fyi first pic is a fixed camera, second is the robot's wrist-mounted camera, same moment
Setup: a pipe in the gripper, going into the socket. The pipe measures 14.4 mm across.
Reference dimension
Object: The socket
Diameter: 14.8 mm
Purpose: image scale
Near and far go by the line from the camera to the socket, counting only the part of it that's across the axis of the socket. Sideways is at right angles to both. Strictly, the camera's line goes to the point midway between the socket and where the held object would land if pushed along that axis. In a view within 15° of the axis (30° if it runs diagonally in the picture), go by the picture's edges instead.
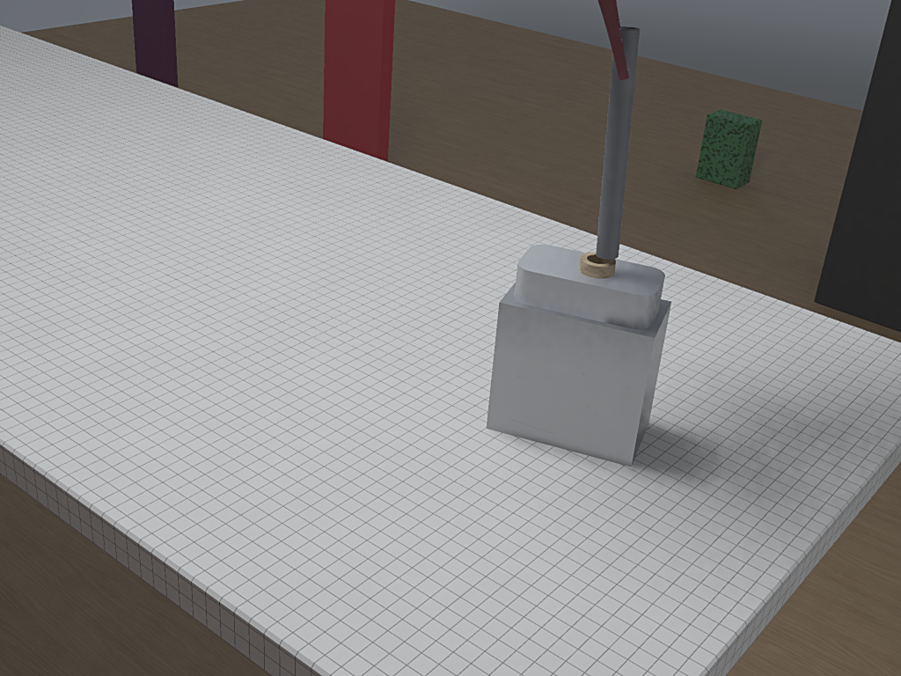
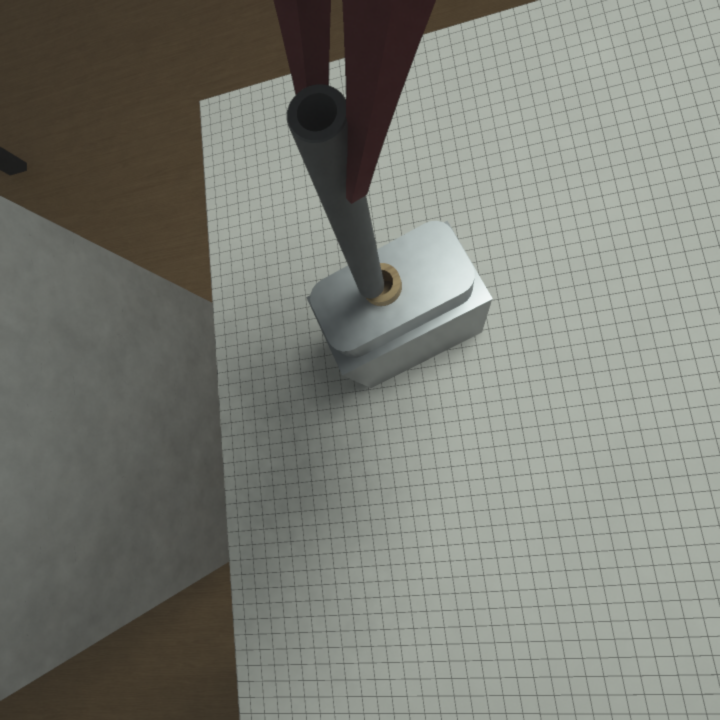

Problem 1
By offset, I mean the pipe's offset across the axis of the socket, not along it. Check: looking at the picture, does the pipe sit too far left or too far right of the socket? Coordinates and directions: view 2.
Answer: Too far left
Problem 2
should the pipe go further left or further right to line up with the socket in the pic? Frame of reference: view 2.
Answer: further right
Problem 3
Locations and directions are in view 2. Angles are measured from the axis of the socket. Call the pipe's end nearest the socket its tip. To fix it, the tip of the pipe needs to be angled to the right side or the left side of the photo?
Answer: It needs to be angled to the right side.
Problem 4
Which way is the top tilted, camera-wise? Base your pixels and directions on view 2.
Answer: Toward the camera.
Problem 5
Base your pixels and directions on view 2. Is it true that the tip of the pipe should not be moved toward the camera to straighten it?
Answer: No
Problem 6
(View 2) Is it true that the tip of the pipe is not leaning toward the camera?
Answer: Yes
